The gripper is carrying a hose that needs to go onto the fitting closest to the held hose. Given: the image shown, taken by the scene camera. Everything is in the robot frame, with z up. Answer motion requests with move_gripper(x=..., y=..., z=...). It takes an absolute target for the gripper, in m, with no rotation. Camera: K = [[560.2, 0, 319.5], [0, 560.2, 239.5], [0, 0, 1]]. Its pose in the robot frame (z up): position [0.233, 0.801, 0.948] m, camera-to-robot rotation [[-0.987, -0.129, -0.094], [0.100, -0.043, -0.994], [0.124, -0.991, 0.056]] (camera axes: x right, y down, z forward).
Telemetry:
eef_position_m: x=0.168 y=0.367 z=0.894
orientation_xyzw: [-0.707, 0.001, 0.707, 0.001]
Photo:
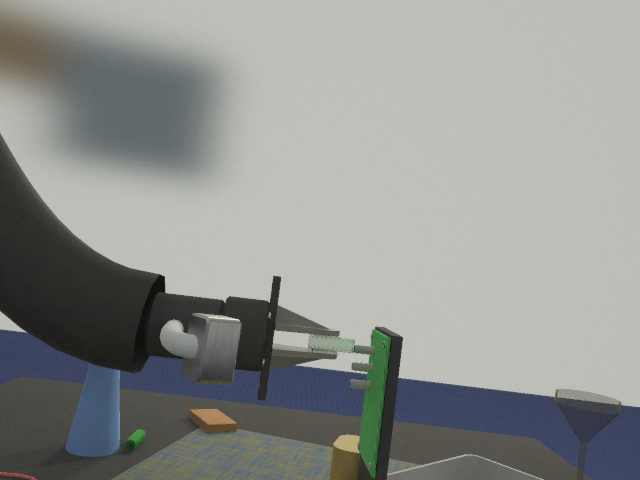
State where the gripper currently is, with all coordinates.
x=0.168 y=0.367 z=0.894
